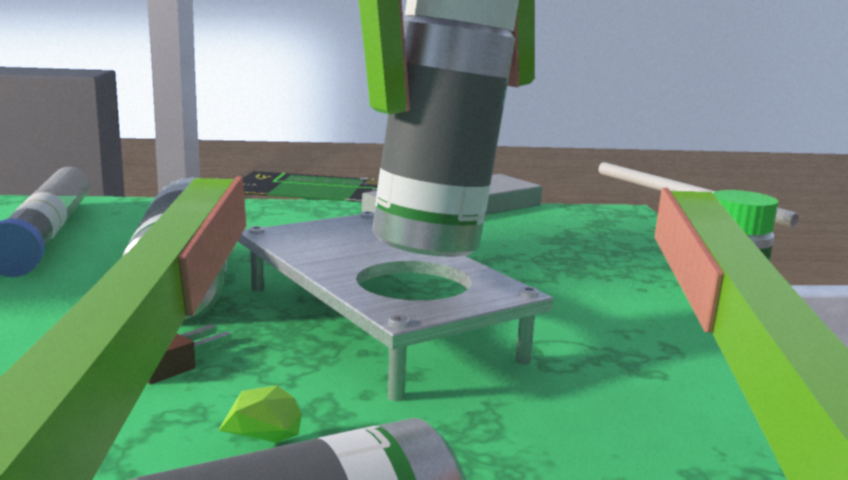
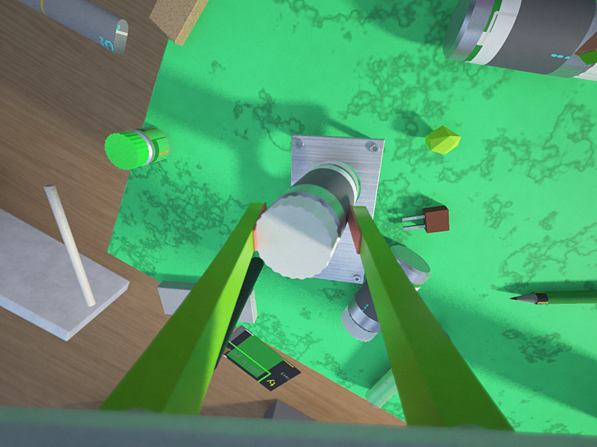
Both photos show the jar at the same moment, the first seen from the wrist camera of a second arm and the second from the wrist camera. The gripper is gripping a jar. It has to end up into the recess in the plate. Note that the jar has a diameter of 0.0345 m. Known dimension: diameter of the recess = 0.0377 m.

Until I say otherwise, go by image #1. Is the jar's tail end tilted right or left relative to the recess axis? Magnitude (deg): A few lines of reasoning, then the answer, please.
Leading end at (425, 243)
50 mm back along its center line: (449, 84)
If it were straight, that would be at (432, 84)
The difference has a component of 17.9 px right
At about 3.32 px/mm, that's 17.9 / 3.32 = 5.4 mm
Its tail end leans asin(5.4 / 50) = 6° that way, so its leading end points left
Final answer: Right, 6°
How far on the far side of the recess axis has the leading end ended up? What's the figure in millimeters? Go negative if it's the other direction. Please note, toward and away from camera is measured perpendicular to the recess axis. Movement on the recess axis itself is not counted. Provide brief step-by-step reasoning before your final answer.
Image #1: leading end at (425, 243), recess at (413, 279)
Image #2: leading end at (331, 187), recess at (333, 188)
Let g be the gap along the axis, d the offset away from image #1's camera, and s the offset to the right in image #1
s ≈ 3.2 mm
In image #1 it looks 11.6 mm out along the axis: 0.94 g + 0.34 d = 11.6
In image #2 it looks -0.6 mm out along the axis: 0.3 g + 0.84 d - 0.45 s = -0.6
Solving: g = 13.8 mm, d = -3.9 mm
Final answer: -3.9
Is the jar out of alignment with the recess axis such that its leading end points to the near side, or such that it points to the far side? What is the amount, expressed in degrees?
Near side, 4°
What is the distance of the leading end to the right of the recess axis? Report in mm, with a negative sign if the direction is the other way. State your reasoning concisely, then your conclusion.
Leading end at (425, 243), recess at (413, 279)
Gap along the axis ≈ 13.7 mm
Pushed straight in, it lands at (423, 283)
Its miss has a component of 9.8 px right
Scale that way ≈ 3.08 px/mm
Offset = 9.8 / 3.08 = 3.2 mm
Final answer: 3.2
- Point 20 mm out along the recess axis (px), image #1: (416, 220)
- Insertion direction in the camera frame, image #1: [-0.04, 0.95, 0.30]
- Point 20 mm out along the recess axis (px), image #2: (331, 197)
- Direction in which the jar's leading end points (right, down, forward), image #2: [0.30, -0.39, 0.87]
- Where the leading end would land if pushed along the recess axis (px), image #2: (333, 181)
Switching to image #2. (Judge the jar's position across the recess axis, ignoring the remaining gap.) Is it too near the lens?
Yes
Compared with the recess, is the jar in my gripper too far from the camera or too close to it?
It's too close to the camera.
